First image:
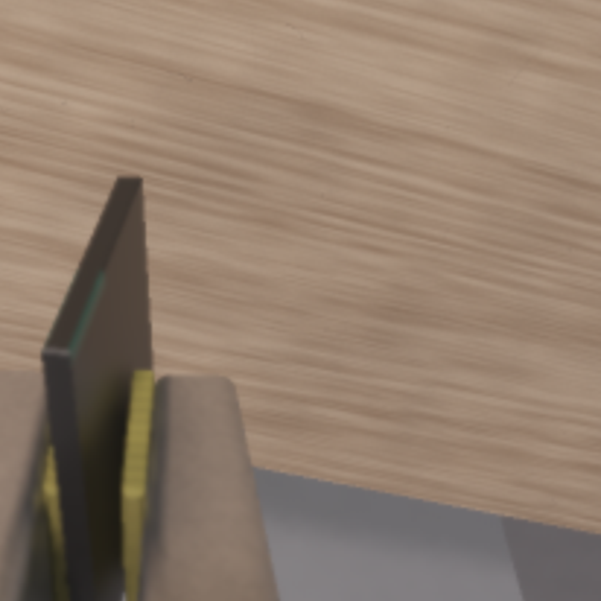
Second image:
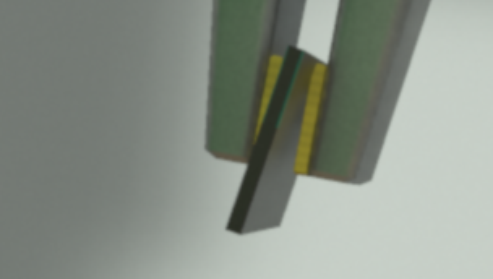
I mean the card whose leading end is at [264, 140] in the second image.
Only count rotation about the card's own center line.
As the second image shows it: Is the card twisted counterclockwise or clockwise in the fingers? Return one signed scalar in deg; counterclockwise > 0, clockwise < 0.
-8.5

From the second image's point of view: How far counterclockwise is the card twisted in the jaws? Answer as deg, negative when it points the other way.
-8.5

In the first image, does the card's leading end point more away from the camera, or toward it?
toward
